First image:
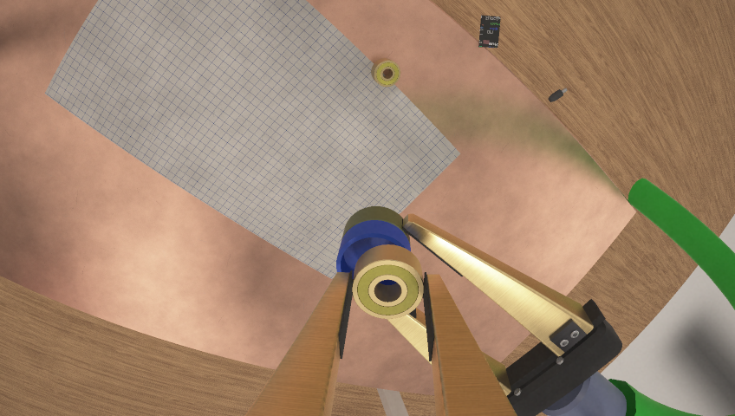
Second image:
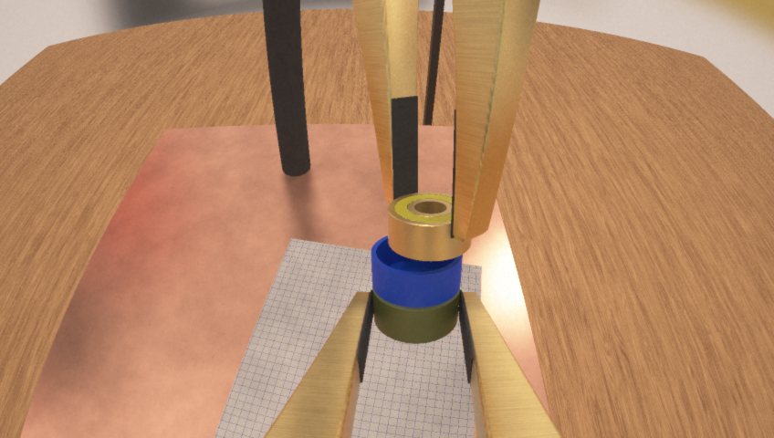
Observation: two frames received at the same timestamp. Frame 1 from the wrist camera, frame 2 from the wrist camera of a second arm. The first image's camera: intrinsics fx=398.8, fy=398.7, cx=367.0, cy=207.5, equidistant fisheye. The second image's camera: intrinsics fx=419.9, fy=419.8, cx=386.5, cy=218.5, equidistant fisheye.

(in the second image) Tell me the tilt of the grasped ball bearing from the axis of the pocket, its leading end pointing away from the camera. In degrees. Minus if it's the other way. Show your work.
If it were straight, the grasped ball bearing would be seen about 63° from end-on
It's seen about 63° from end-on
Its back end leans 63 - 63 = 0°
So: 0
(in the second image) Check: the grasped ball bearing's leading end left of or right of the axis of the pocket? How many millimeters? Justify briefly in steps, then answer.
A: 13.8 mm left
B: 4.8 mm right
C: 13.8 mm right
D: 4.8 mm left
Leading end at (429, 240), pocket at (416, 250)
Gap along the axis ≈ 6.9 mm
Pushed straight in, it lands at (429, 256)
Its miss has a component of 12.6 px right
Scale that way ≈ 2.65 px/mm
Offset = 12.6 / 2.65 = 4.8 mm
So: B
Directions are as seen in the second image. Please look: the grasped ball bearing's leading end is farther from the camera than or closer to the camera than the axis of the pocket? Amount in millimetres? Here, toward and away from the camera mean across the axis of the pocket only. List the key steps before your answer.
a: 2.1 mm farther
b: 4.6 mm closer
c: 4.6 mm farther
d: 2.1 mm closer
The second image: leading end at (429, 240), pocket at (416, 250)
The first image: leading end at (388, 274), pocket at (373, 267)
Let g be the gap along the axis, d the offset away from the second image's camera, and s the offset to the right in the second image
s ≈ 4.8 mm
In the second image it looks 3.8 mm out along the axis: 0.88 g + 0.48 d - 0.01 s = 3.8
In the first image it looks 6.6 mm across the axis (right is positive): -0.8 d + 0.6 s = 6.6
Solving: g = 6.9 mm, d = -4.6 mm
So: b
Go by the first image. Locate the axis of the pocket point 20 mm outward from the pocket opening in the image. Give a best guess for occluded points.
(371, 291)
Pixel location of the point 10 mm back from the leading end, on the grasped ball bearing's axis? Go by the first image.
(388, 287)
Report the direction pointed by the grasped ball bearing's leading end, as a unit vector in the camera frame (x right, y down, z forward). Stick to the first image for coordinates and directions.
[0.05, -0.38, 0.92]
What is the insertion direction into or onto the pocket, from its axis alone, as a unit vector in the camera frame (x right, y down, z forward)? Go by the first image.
[0.06, -0.38, 0.92]
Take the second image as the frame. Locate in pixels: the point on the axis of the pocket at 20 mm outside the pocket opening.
(417, 202)
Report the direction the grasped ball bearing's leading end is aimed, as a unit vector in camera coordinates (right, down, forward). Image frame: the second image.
[0.02, 0.91, 0.41]
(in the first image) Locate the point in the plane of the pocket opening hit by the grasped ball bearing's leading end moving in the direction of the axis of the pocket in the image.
(388, 266)
